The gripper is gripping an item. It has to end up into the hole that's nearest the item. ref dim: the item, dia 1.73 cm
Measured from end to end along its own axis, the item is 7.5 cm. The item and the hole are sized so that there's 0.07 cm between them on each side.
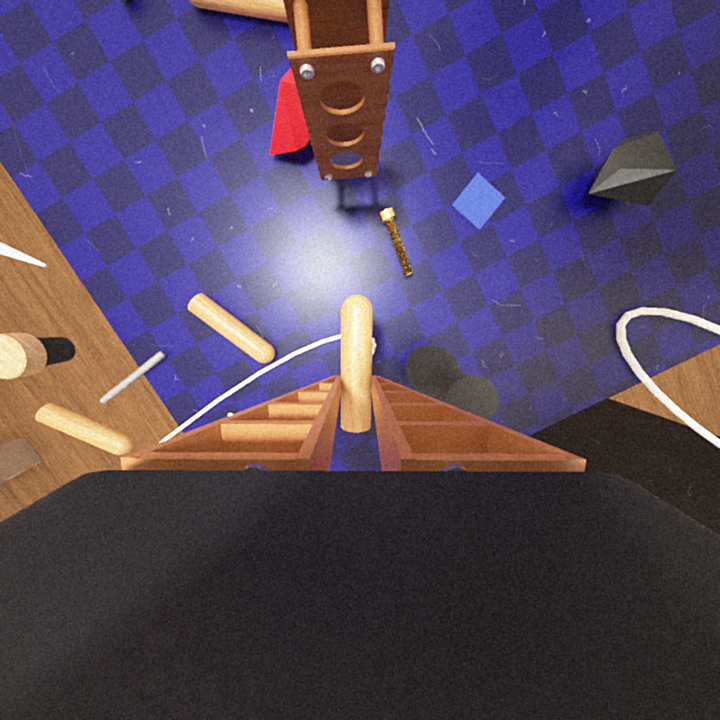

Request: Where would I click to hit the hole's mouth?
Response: x=344, y=135
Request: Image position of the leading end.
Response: x=356, y=294
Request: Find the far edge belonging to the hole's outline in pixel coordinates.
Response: x=345, y=146
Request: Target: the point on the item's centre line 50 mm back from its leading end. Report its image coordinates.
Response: x=356, y=384
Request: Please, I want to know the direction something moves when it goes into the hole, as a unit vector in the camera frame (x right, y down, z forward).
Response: [-0.08, -0.98, -0.17]
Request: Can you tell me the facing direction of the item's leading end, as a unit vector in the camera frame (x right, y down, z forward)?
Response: [0.01, -0.99, -0.16]
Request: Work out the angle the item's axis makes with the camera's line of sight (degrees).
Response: 87 degrees
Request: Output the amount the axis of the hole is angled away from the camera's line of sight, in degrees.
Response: 62 degrees
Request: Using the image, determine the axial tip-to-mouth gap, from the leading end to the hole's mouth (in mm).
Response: 77.0 mm
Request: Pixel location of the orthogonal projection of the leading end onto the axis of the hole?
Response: x=357, y=294
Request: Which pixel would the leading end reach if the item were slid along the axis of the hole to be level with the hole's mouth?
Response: x=344, y=137
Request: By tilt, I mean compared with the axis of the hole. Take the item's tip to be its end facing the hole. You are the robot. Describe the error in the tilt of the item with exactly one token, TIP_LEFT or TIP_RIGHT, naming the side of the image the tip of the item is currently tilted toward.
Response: TIP_RIGHT
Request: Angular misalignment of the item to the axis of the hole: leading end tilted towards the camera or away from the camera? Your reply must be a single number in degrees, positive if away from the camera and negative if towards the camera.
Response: 0
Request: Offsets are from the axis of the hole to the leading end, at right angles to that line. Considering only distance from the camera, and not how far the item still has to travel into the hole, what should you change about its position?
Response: Move it closer to the camera
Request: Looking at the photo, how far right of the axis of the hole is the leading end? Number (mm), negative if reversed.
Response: -0.5
